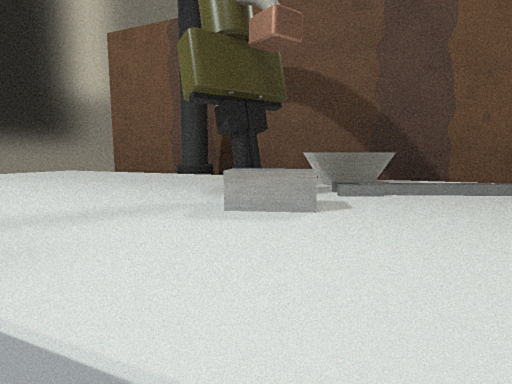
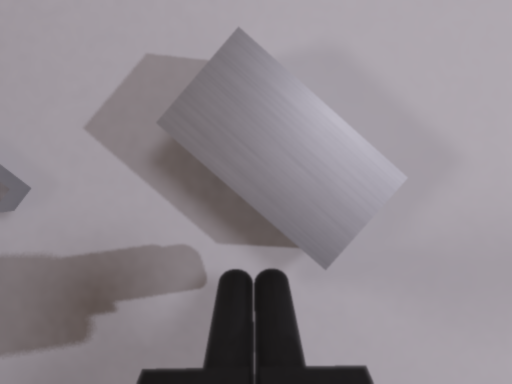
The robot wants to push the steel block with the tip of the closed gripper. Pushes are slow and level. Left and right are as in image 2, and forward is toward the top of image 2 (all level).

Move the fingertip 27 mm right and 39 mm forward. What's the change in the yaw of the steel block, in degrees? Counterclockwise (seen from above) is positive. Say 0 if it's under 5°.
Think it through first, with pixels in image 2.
The push goes from (253, 291) to (332, 179).
In image 2, it goes mostly up.
The center of mass is at (278, 154).
The push's line passes right of the center of mass.
Pushing up, right of the center of mass, turns it counterclockwise.
Answer: 40

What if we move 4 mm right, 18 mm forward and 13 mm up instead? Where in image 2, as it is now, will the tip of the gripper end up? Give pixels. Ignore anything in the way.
(266, 248)

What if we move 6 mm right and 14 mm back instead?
(270, 329)

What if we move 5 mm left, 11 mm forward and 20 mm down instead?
(242, 248)

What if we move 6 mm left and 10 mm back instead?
(235, 320)

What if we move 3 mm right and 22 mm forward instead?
(261, 227)
